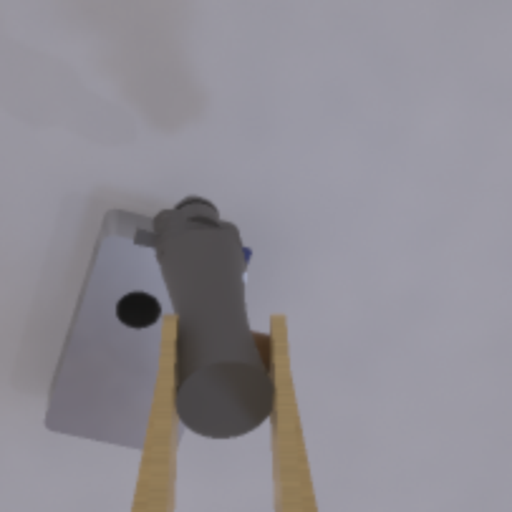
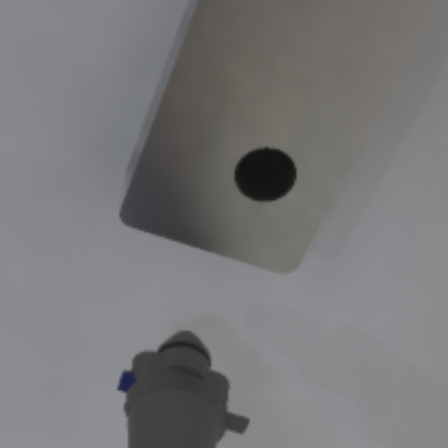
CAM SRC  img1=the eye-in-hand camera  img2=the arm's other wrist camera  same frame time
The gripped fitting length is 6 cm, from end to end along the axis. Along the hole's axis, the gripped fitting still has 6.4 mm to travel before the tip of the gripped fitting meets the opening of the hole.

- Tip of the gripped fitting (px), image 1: (192, 205)
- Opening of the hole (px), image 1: (138, 310)
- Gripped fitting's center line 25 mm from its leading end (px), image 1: (204, 275)
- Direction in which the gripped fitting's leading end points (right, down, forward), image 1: [-0.11, -0.54, 0.83]
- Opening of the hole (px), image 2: (265, 175)
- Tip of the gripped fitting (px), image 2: (185, 341)
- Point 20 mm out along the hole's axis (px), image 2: (268, 246)
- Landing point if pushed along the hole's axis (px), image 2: (186, 318)
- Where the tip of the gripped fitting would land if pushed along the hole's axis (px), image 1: (191, 190)
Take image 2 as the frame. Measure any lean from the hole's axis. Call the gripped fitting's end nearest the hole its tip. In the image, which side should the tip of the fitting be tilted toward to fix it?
Left
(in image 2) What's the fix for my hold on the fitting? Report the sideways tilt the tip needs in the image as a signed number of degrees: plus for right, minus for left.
-3°
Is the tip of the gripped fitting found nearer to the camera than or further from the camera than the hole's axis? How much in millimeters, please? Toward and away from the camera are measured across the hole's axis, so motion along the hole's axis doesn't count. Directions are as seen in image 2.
Further, 29.2 mm
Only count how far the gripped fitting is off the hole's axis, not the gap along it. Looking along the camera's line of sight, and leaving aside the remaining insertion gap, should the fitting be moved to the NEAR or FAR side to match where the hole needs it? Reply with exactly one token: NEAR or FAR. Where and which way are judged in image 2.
NEAR
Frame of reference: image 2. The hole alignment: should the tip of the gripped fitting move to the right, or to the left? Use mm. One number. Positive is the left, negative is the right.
-13.2
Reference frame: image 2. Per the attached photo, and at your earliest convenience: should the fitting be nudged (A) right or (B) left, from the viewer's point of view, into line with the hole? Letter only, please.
A
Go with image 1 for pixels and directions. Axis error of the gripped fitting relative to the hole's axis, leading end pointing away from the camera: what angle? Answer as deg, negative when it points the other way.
0
